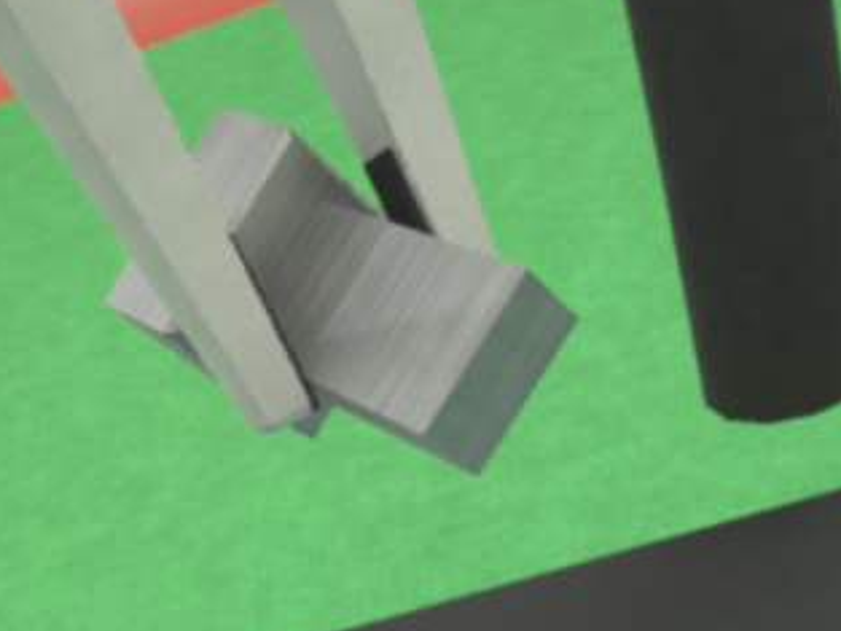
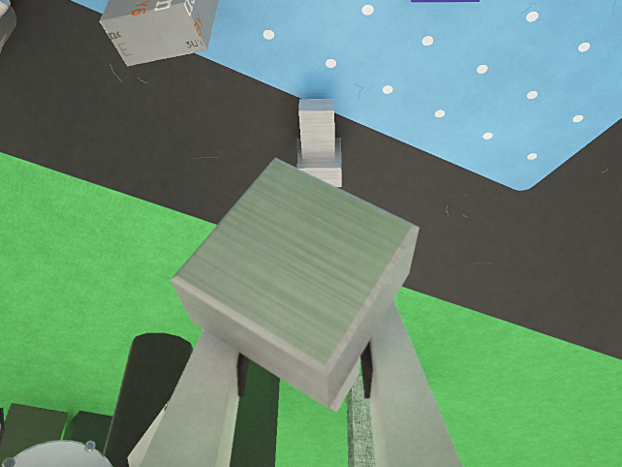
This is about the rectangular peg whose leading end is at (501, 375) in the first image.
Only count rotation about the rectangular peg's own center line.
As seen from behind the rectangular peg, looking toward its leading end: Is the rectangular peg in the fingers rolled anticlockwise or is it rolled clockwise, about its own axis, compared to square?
clockwise
